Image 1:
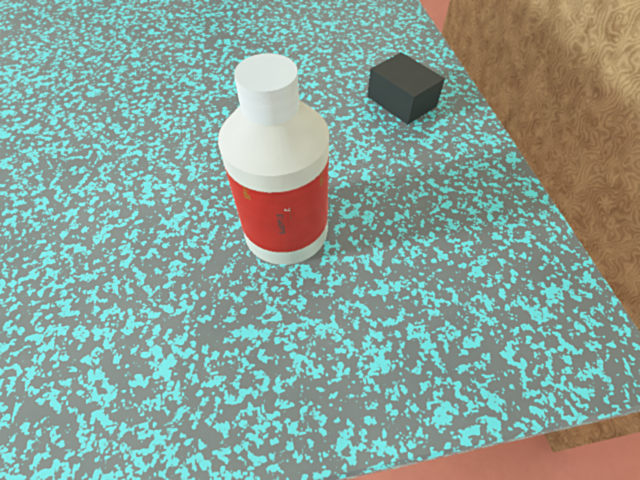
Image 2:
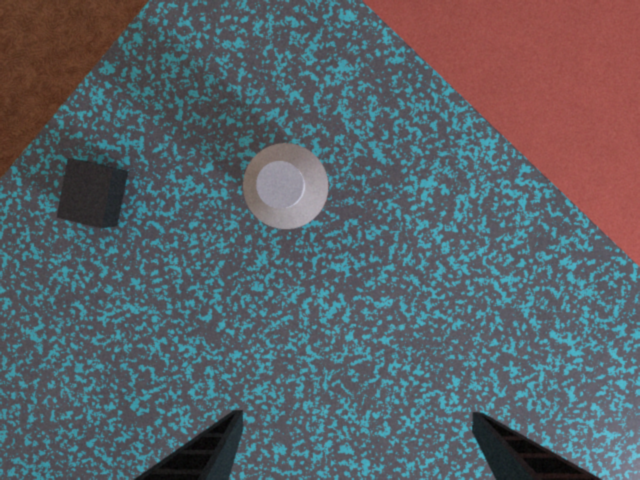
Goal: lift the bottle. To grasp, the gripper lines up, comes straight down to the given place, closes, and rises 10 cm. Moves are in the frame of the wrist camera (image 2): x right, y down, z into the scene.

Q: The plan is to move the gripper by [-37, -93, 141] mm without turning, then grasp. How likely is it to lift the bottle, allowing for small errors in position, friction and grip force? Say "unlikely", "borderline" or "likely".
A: likely
